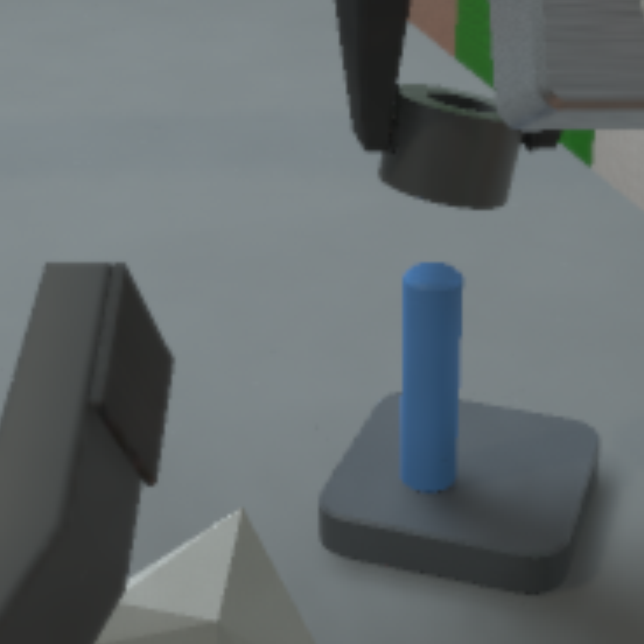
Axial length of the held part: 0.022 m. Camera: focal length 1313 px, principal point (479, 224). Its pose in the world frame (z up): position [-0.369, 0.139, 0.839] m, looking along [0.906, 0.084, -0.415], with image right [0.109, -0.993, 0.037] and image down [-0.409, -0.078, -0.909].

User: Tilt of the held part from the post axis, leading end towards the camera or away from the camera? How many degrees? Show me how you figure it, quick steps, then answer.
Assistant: If it were straight, the held part would be seen about 67° from end-on
It's seen about 76° from end-on
Its top leans 76 - 67 = 9° away from the camera, so its leading end points towards the camera
Answer: Towards, 9°

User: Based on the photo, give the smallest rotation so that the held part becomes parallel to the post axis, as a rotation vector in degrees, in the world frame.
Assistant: [-10, -10, 0]

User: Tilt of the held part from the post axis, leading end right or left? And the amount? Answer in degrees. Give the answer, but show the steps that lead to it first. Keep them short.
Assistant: Leading end at (442, 188)
20 mm back along its center line: (460, 108)
If it were straight, that would be at (444, 110)
The difference has a component of 15.7 px right
At about 4.22 px/mm, that's 15.7 / 4.22 = 3.7 mm
Its top leans asin(3.7 / 20) = 11° that way, so its leading end points left
Answer: Left, 11°

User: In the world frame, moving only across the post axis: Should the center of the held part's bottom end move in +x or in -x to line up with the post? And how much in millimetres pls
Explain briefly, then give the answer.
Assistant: Move right ≈ -1.6 mm, along [0.13, -0.99, 0.00]
Move away from the camera ≈ -5.2 mm, along [0.99, 0.13, 0.00]
x: -1.6 × 0.13 + -5.2 × 0.99 = -5.4 mm
Answer: -x, 5.4 mm

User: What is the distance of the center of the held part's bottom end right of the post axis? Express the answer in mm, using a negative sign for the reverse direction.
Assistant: 1.6

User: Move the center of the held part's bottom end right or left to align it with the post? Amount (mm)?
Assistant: Left, 1.6 mm

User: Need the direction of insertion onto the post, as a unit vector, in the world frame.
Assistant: [0.00, 0.00, -1.00]

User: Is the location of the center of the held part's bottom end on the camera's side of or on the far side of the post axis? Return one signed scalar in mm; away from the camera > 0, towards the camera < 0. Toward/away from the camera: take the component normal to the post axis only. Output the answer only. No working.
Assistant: 5.2

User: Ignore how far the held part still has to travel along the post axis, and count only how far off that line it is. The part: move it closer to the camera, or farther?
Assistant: Closer
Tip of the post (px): (433, 272)
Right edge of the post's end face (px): (458, 273)
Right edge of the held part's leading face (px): (506, 201)
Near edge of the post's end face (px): (433, 284)
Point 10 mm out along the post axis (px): (434, 235)
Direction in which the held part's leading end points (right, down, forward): [-0.22, 0.94, 0.26]
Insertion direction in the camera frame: [-0.04, 0.91, 0.42]
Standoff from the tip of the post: 20.3 mm
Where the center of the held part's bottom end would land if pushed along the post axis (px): (440, 263)
